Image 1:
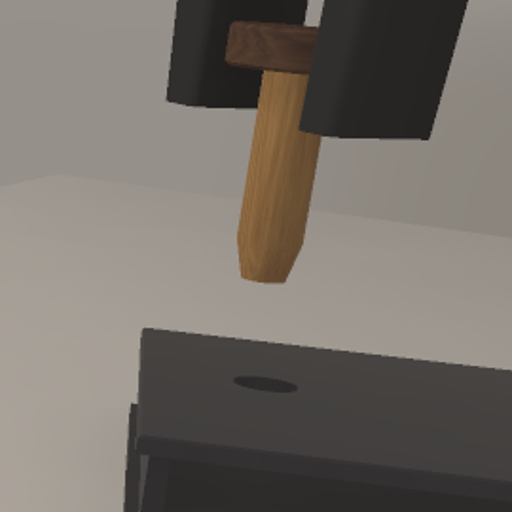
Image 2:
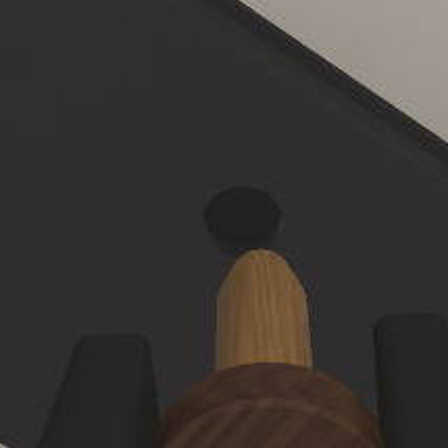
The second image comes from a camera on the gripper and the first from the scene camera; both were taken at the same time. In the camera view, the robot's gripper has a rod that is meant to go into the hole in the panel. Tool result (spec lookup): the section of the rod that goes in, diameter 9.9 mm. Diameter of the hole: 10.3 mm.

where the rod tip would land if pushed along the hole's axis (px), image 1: [245, 381]
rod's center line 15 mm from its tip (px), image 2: [263, 353]
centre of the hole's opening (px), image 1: [265, 384]
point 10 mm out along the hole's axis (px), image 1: [276, 321]
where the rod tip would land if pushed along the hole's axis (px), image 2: [258, 206]
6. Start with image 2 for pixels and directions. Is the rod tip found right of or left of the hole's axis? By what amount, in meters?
0.0021 m right
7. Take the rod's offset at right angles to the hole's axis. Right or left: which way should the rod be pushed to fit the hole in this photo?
It should be pushed to the left.
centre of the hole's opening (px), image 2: [242, 222]
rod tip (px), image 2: [260, 275]
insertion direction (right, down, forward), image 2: [-0.03, -0.30, 0.95]
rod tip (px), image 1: [263, 279]
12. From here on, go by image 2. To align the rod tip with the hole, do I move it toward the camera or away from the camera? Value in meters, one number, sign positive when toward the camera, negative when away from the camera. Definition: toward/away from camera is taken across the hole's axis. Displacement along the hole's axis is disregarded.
-0.0022
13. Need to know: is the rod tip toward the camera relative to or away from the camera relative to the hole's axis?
toward
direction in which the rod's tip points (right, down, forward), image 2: [-0.03, -0.30, 0.95]
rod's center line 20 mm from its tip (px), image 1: [285, 147]
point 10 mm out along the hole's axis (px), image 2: [242, 264]
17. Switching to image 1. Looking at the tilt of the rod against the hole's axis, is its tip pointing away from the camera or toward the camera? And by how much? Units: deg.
0.0°
